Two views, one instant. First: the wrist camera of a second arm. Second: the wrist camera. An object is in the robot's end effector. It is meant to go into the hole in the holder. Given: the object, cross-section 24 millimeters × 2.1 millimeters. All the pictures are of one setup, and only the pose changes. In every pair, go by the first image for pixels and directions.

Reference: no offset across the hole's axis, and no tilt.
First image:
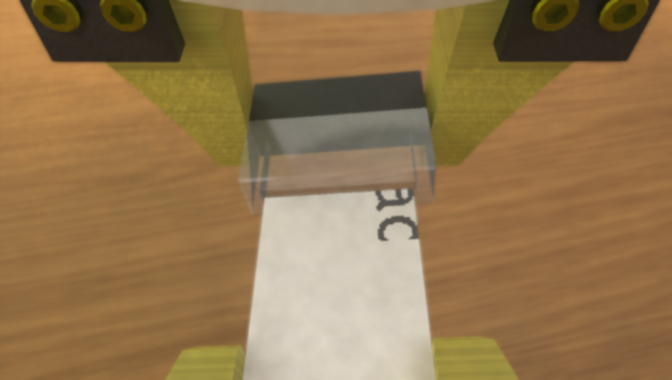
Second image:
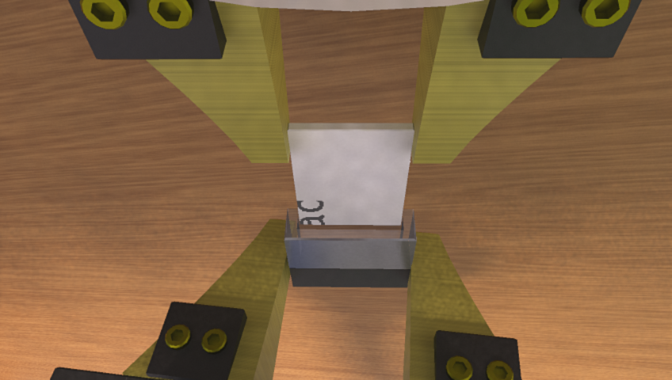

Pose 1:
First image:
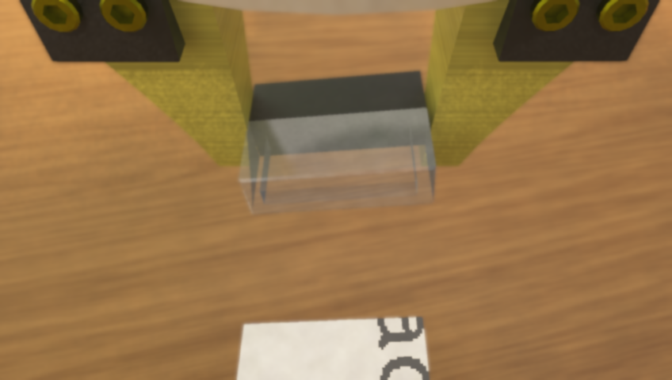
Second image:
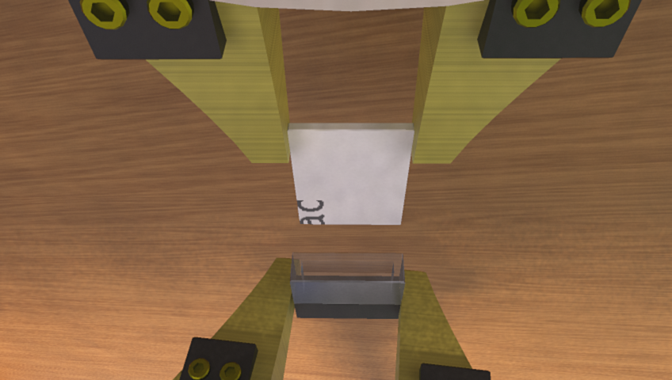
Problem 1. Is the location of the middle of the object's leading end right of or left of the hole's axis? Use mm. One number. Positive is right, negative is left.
-0.7
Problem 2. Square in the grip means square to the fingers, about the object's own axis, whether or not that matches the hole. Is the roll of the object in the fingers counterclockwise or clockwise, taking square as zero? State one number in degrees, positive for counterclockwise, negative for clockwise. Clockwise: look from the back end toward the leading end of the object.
0.0
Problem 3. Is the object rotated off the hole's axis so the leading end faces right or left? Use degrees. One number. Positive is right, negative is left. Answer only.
0.0
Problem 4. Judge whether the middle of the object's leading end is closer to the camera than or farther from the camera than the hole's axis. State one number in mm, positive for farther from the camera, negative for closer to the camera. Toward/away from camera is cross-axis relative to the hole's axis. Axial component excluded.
-0.2
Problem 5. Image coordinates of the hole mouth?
[338, 193]
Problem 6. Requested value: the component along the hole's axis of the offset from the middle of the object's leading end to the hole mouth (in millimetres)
22.6 mm

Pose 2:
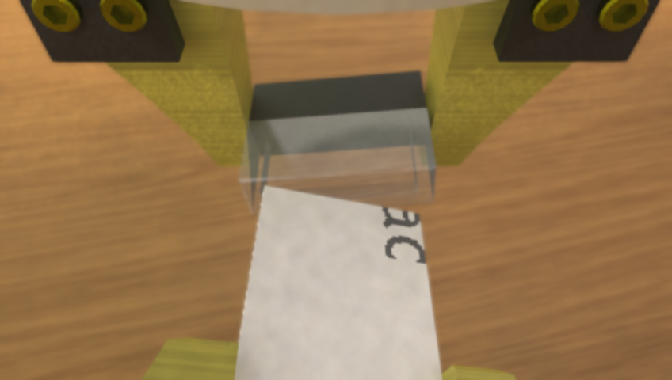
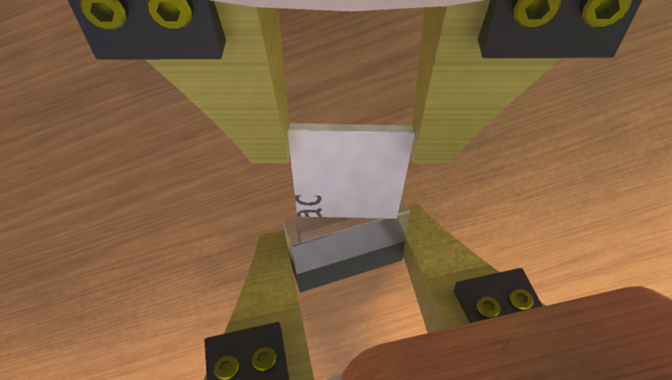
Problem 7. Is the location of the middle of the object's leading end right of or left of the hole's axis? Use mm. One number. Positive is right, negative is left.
0.6
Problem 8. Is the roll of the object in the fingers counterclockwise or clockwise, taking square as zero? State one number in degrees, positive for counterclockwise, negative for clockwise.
-0.1
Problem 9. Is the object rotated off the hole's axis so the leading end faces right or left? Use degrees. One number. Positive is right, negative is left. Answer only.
0.5
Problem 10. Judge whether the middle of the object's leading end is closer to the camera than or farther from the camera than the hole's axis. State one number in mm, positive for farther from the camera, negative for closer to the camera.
-3.6
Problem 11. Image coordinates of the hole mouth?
[338, 193]
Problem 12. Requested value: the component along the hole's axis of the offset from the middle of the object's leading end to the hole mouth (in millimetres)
4.9 mm
